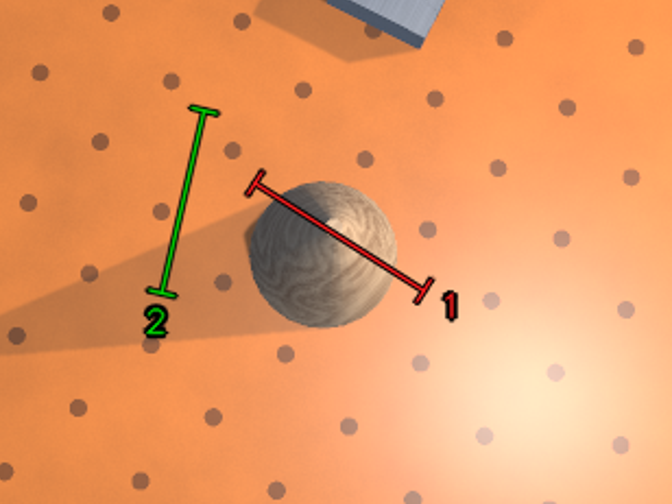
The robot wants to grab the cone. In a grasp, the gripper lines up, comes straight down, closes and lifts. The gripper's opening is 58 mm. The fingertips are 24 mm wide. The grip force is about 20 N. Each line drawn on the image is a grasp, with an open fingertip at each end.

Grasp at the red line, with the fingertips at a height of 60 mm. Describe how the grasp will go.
It's held firmly, and lifts cleanly.
